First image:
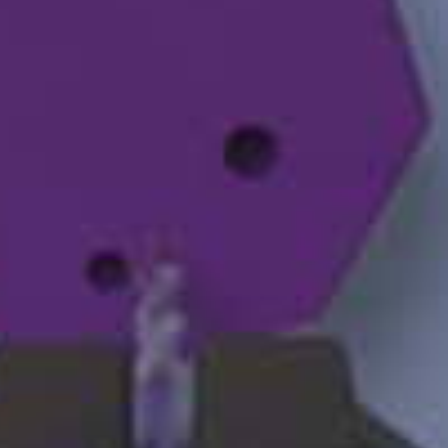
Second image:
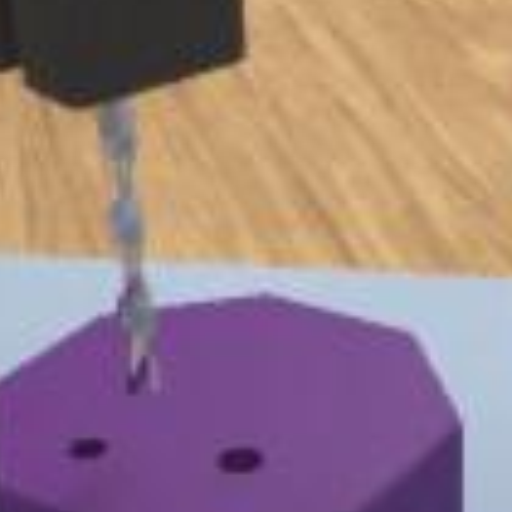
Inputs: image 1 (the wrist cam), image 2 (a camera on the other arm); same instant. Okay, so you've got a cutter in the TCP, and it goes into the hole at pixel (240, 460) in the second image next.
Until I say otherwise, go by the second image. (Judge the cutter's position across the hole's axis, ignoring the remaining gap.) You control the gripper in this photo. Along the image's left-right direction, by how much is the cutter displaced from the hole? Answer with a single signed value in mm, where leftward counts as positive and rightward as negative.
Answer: +10.0 mm
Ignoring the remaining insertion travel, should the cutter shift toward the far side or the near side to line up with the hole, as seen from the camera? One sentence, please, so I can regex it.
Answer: It should shift toward the near side.
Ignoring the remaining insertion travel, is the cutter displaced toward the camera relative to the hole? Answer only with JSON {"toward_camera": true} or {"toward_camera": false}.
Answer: {"toward_camera": false}
